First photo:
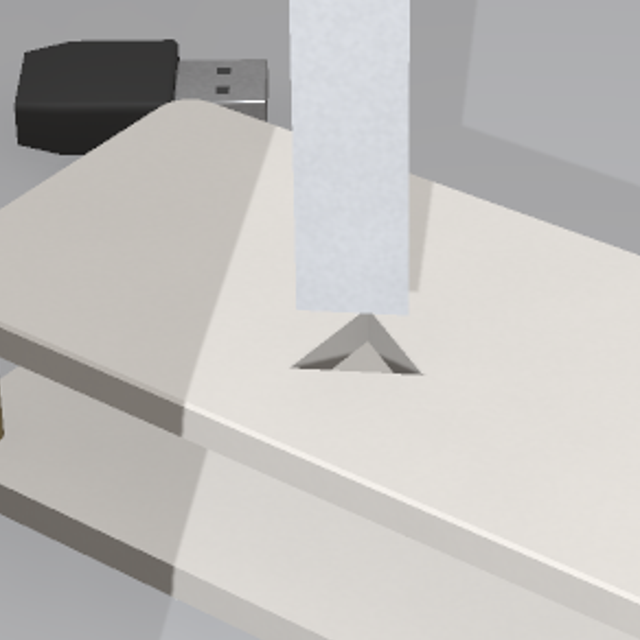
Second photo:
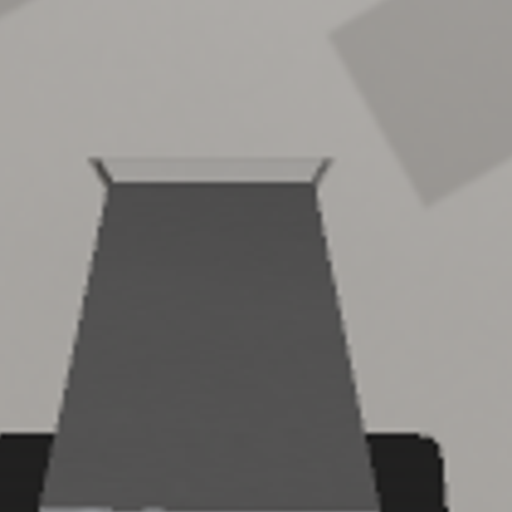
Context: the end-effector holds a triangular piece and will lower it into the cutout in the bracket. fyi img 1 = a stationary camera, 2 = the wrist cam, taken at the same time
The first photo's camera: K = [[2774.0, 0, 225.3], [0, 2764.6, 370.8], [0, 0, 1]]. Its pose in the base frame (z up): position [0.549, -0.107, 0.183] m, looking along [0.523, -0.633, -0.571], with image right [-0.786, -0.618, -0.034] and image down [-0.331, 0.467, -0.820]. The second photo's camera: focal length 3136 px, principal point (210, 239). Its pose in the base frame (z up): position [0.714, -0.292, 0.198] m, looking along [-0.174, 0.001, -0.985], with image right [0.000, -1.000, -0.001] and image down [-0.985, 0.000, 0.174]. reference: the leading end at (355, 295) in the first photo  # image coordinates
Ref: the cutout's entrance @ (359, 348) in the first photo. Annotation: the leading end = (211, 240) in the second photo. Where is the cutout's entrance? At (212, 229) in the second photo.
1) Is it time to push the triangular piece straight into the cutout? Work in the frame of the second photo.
Yes. It's lined up and straight, so push it straight in.
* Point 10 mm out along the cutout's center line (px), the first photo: (359, 264)
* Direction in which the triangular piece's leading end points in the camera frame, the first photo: [0.03, 0.82, 0.57]
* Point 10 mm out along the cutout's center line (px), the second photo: (212, 262)
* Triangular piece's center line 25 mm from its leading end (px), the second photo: (211, 337)
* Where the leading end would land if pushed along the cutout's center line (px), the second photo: (211, 221)
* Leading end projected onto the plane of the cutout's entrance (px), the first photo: (356, 347)
